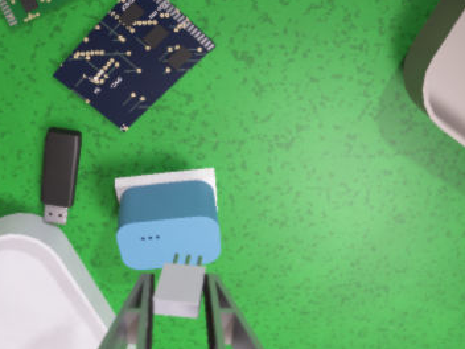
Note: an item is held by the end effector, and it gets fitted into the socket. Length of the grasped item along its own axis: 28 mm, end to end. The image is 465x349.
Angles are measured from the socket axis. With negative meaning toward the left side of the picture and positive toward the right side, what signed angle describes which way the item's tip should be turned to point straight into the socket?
-10°
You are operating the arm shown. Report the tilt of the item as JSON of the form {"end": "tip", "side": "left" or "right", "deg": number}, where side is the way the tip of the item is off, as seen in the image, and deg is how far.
{"end": "tip", "side": "right", "deg": 10}
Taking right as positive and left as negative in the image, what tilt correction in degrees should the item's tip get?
-10°
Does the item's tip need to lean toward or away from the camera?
It needs to lean toward the camera.
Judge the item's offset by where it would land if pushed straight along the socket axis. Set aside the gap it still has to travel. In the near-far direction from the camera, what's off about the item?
It's too near the camera.
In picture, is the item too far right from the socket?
Yes
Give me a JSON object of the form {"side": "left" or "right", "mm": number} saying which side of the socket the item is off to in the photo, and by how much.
{"side": "right", "mm": 14.0}
